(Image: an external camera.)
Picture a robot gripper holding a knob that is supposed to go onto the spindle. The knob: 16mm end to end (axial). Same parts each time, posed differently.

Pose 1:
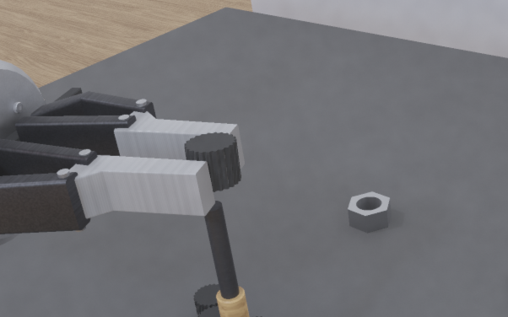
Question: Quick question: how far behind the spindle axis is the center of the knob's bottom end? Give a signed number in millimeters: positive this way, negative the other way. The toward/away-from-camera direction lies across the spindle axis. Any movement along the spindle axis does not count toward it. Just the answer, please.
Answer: -2.0
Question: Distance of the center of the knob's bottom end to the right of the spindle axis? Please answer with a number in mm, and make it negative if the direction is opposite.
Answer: 3.3
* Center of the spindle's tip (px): (212, 205)
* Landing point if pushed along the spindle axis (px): (221, 206)

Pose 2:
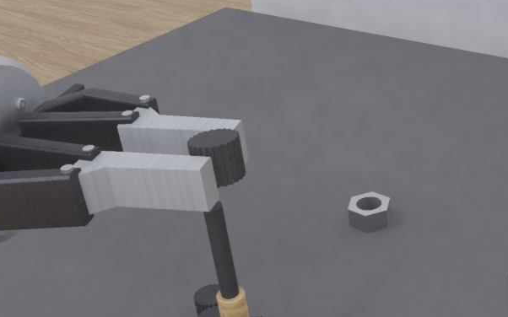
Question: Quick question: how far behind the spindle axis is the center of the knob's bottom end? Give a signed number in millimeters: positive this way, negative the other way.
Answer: -2.8
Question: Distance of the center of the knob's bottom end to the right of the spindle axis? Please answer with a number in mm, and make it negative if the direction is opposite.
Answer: 5.3
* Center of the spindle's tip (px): (212, 205)
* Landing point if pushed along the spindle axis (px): (226, 206)

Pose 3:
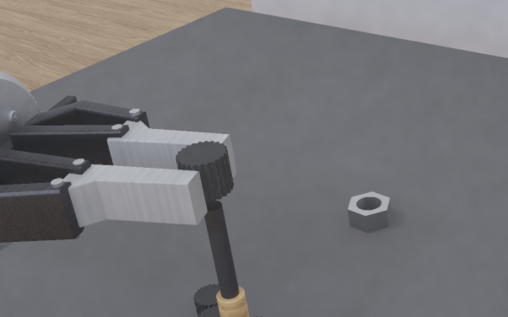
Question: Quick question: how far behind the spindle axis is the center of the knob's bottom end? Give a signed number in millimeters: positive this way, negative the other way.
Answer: 0.0
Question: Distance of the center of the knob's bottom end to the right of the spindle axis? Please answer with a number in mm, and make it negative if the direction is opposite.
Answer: 0.0
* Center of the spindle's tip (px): (212, 205)
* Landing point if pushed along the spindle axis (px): (212, 205)

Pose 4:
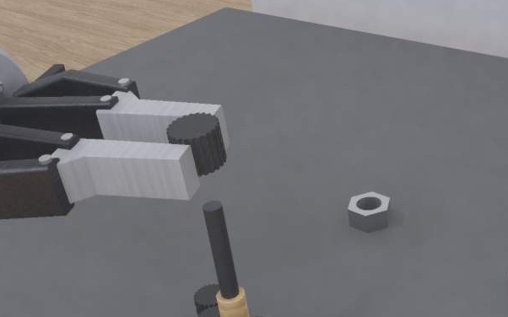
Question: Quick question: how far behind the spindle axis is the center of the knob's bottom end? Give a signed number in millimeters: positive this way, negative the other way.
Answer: -1.2
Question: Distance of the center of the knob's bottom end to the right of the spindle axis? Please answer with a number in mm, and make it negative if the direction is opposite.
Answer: -0.8
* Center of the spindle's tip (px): (212, 205)
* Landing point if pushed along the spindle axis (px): (210, 207)

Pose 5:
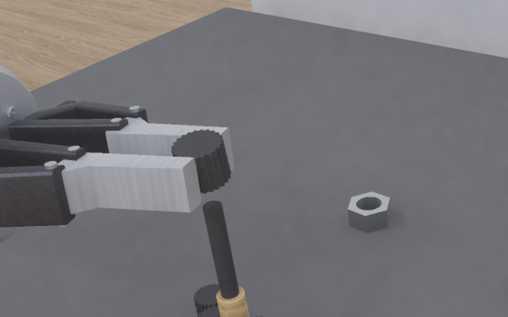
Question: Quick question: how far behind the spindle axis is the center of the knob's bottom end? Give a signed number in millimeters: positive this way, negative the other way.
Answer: 0.1
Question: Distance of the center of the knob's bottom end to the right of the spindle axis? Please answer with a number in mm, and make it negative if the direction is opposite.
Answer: -0.1
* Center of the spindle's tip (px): (212, 205)
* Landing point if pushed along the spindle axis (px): (211, 205)

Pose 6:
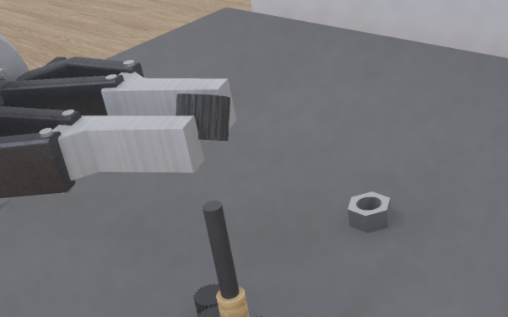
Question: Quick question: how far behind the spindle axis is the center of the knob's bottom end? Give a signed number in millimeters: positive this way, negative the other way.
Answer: -4.5
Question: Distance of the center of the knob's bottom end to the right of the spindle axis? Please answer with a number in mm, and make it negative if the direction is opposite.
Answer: 1.0
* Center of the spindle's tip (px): (212, 205)
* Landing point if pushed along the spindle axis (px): (215, 211)

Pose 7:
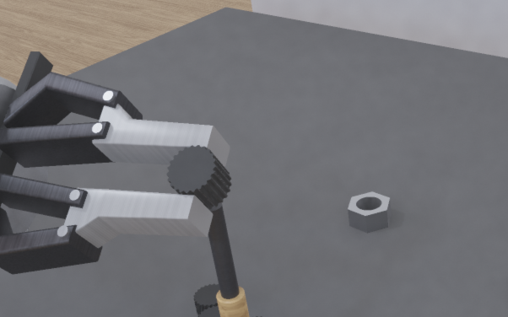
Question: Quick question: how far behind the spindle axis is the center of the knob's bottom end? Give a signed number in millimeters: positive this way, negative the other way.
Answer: 0.0
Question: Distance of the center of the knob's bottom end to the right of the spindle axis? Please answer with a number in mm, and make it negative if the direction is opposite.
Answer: -0.1
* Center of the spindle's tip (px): (212, 205)
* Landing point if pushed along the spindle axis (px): (211, 205)

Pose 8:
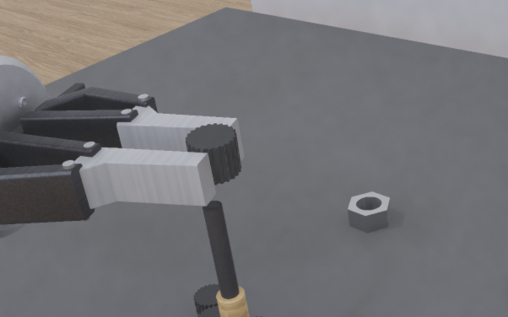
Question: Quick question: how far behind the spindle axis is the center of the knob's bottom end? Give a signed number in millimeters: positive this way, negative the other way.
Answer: 7.6
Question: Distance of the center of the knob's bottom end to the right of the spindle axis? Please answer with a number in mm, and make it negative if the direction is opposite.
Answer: 4.4
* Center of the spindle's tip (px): (212, 205)
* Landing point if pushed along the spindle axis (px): (221, 194)
